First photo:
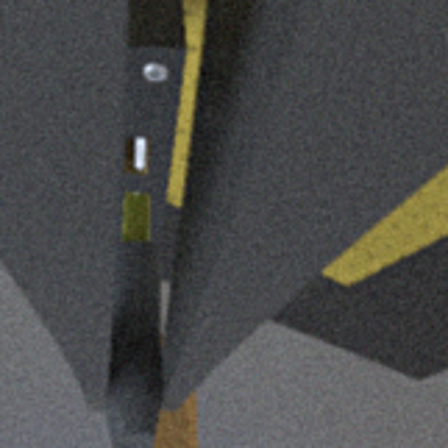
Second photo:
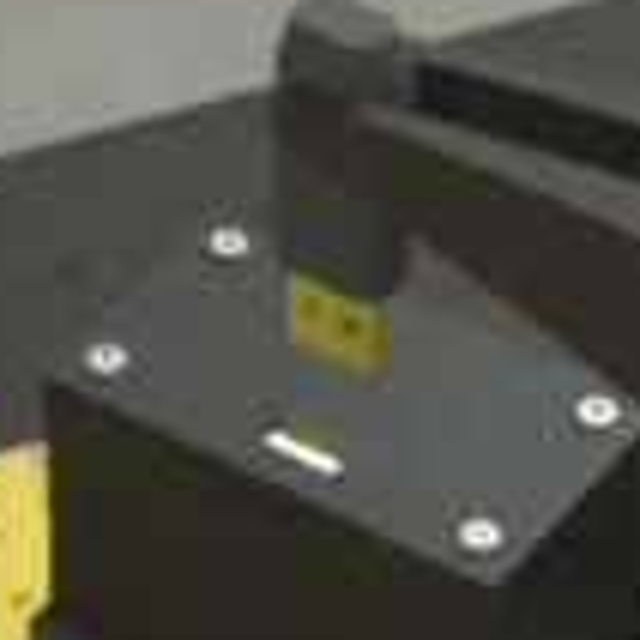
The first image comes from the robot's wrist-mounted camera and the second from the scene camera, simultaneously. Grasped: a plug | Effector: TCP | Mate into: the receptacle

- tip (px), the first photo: (135, 209)
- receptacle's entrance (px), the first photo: (136, 156)
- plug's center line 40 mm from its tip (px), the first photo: (133, 401)
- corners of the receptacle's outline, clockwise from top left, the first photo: (125, 137), (150, 137), (146, 174), (123, 174)
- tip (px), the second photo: (340, 345)
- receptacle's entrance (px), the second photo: (307, 443)
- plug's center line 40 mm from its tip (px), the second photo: (343, 74)
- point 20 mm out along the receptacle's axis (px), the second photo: (308, 317)
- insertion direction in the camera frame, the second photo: [-0.01, 0.77, 0.63]
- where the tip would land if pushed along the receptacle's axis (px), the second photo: (339, 454)
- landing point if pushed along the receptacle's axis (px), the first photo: (134, 143)
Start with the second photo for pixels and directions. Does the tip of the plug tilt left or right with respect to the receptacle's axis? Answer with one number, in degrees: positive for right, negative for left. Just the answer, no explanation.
0
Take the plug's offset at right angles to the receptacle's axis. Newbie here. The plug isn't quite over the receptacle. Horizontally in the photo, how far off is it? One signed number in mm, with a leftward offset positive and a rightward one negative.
-3.8 mm
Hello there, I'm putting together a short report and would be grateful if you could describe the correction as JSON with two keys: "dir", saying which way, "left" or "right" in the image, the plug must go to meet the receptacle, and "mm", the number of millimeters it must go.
{"dir": "left", "mm": 3.8}
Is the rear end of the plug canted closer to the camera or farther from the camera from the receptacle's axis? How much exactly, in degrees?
farther, 1 degree
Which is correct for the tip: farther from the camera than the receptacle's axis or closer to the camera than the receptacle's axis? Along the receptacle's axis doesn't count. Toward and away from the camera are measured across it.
closer
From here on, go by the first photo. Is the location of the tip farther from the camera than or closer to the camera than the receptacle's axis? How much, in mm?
closer, 4.2 mm
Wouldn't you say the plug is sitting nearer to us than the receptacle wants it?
Yes
